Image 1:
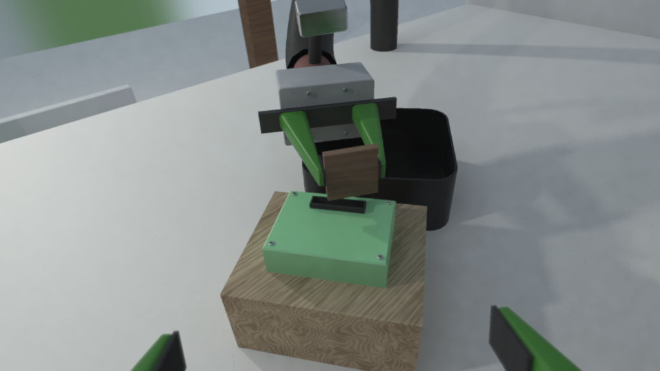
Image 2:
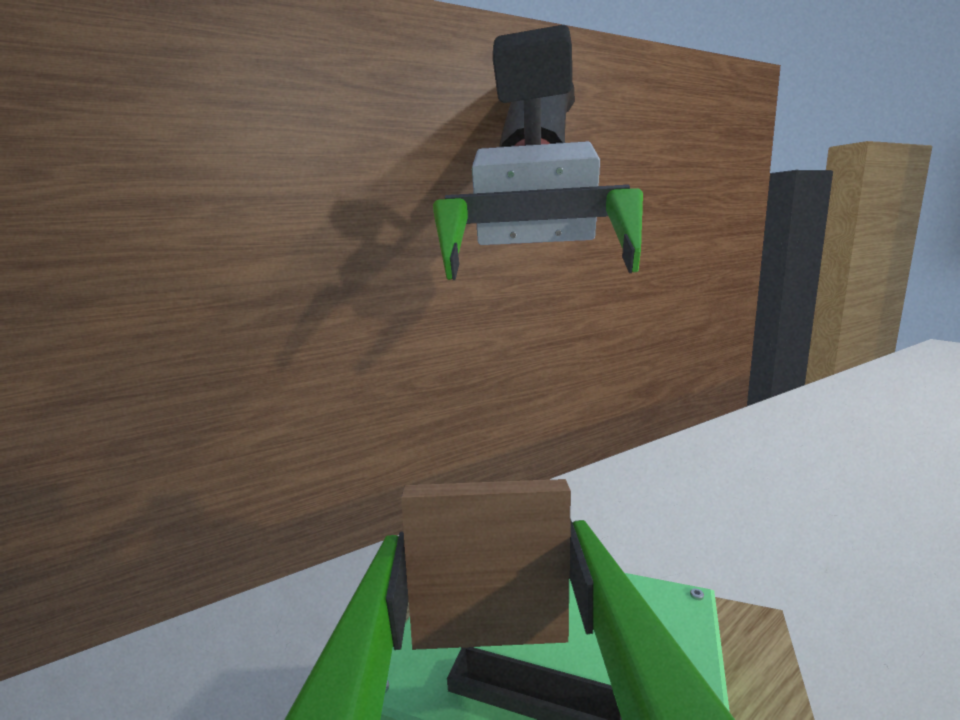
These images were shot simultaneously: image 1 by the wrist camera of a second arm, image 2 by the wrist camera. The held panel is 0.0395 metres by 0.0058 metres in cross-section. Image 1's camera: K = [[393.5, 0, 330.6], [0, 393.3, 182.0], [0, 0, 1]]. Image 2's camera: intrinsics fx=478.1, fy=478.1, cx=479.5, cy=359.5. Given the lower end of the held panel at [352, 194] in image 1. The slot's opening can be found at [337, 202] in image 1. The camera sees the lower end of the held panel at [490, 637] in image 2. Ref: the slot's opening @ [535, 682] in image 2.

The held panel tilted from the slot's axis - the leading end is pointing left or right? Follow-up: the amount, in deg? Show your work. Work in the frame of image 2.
Leading end at [490, 637]
30 mm back along its center line: [487, 534]
If it were straight, that would be at [483, 537]
The difference has a component of 3.2 px right
At about 4.12 px/mm, that's 3.2 / 4.12 = 0.8 mm
Its rear end leans asin(0.8 / 30) = 2° that way, so its leading end points left
=> left, 2°
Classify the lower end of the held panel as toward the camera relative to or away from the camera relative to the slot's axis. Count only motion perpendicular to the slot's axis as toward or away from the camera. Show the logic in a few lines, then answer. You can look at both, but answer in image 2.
Image 2: leading end at [490, 637], slot at [535, 682]
Image 1: leading end at [352, 194], slot at [337, 202]
Let g be the gap along the axis, d the offset away from image 2's camera, and s the offset to the right in image 2
s ≈ -11.1 mm
In image 2 it looks 9.3 mm out along the axis: 0.65 g + 0.76 d + 0.04 s = 9.3
In image 1 it looks 5.4 mm out along the axis: 0.77 g - 0.64 d - 0.06 s = 5.4
Solving: g = 9.8 mm, d = 4.4 mm
=> away
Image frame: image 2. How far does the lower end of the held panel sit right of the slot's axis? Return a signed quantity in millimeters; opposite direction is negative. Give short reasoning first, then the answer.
Leading end at [490, 637], slot at [535, 682]
Gap along the axis ≈ 9.8 mm
Pushed straight in, it lands at [491, 667]
Its miss has a component of 43.1 px left
Scale that way ≈ 3.87 px/mm
Offset = 43.1 / 3.87 = 11.1 mm
=> -11.1
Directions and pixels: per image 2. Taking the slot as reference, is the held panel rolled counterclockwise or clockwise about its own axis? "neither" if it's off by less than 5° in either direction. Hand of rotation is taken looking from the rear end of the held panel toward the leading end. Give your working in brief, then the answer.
Across its leading end, its midline runs from [413, 641] to [566, 634]
Matched to the slot, that would run from [421, 619] to [566, 658]
So it's rolled about 22° counterclockwise
=> counterclockwise
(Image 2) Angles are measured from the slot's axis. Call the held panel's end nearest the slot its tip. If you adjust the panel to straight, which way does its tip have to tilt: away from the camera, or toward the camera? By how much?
Away from the camera, 3 degrees
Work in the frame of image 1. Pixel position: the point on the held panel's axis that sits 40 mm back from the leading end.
[350, 152]
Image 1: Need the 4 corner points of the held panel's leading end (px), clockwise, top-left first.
[326, 196], [375, 187], [377, 192], [328, 201]
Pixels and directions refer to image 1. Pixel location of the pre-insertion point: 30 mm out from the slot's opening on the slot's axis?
[336, 171]
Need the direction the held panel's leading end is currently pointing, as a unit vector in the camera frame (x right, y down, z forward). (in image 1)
[0.07, 0.77, 0.64]
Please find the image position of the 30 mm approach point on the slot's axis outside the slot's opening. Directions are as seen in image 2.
[532, 583]
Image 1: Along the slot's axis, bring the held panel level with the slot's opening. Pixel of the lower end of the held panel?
[352, 204]
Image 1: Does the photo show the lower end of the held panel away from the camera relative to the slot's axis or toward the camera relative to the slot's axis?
toward
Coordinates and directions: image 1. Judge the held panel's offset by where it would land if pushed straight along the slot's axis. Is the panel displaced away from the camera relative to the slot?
No
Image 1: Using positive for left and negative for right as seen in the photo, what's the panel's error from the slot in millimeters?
-11.6 mm
